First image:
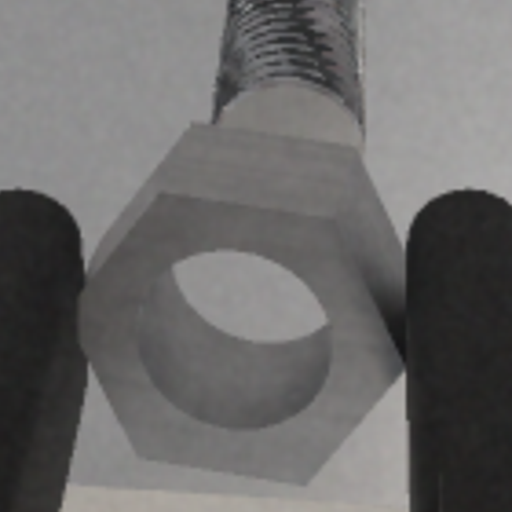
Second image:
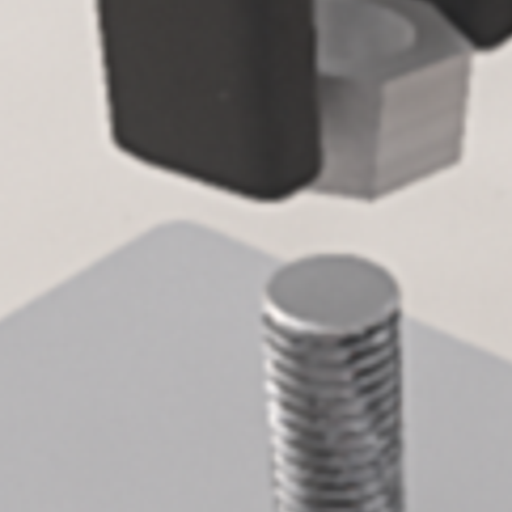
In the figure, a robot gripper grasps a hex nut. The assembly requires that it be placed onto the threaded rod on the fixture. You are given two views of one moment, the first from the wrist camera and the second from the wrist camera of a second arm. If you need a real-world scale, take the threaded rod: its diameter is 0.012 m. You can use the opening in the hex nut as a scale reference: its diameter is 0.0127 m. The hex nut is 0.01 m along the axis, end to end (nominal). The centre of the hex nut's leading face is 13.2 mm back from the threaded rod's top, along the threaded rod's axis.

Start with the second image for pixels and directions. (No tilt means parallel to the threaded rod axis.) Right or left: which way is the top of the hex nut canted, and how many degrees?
Right, 6 degrees
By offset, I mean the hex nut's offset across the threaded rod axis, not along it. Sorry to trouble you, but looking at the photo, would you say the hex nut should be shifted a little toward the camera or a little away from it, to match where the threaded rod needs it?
toward
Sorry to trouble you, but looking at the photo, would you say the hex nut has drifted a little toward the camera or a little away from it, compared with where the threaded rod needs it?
away
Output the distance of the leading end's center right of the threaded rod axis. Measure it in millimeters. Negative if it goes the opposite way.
+0.2
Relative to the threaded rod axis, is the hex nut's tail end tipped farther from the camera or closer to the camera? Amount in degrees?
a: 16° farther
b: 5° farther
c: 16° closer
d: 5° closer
b
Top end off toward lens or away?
away
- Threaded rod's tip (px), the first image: [287, 152]
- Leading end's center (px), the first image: [261, 259]
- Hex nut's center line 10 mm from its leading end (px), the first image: [234, 339]
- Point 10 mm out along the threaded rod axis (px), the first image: [283, 223]
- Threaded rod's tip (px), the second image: [331, 288]
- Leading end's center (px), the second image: [326, 143]
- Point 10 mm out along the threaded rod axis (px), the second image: [326, 187]
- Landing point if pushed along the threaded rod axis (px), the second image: [332, 278]
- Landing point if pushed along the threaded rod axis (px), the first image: [268, 162]
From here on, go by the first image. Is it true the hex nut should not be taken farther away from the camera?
Yes
